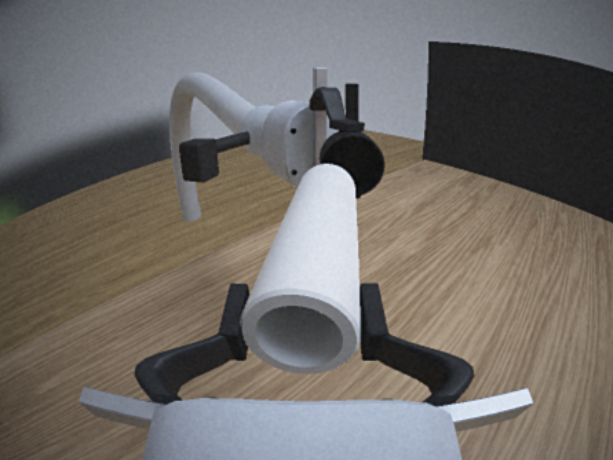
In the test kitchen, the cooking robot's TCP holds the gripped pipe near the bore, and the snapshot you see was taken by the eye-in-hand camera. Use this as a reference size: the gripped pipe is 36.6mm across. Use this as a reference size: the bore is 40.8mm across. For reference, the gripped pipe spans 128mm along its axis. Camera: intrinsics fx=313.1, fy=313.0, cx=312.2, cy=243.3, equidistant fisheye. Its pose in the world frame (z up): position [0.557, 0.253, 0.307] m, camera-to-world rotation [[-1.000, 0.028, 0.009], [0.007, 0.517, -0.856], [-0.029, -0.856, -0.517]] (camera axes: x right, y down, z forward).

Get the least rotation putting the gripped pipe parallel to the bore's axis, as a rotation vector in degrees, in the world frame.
[0, 0, 6]

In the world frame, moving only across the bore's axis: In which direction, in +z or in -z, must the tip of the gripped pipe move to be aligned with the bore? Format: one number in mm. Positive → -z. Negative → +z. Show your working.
Move right ≈ 20.7 mm, along [-0.96, -0.01, 0.27]
Move away from the camera ≈ -8.8 mm, along [-0.27, 0.03, -0.96]
z: 20.7 × 0.27 + -8.8 × -0.96 = 14.0 mm
Answer: -14.0

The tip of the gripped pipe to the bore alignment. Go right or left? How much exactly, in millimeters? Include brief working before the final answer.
Leading end at (327,191), bore at (352,166)
Gap along the axis ≈ 8.2 mm
Pushed straight in, it lands at (326,187)
Its miss has a component of 31.1 px left
Scale that way ≈ 1.5 px/mm
Offset = 31.1 / 1.5 = 20.7 mm
Answer: 20.7 mm right

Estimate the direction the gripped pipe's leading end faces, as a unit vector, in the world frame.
[-0.11, -0.99, -0.04]

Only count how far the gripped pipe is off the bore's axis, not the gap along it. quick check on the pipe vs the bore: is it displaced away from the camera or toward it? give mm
away from the camera, 8.8 mm

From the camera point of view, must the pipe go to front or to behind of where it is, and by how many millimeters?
To front, 8.8 mm

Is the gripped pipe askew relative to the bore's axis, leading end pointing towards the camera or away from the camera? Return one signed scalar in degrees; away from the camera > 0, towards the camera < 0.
2

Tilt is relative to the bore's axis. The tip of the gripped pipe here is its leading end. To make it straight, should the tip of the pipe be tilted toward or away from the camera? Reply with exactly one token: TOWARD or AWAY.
TOWARD

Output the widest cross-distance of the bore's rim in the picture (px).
61

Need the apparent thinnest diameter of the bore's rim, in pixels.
58

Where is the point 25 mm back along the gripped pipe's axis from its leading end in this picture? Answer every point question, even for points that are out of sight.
(324,205)

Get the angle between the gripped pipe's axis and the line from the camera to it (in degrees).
20

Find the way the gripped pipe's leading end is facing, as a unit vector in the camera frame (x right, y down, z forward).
[0.11, -0.49, 0.87]
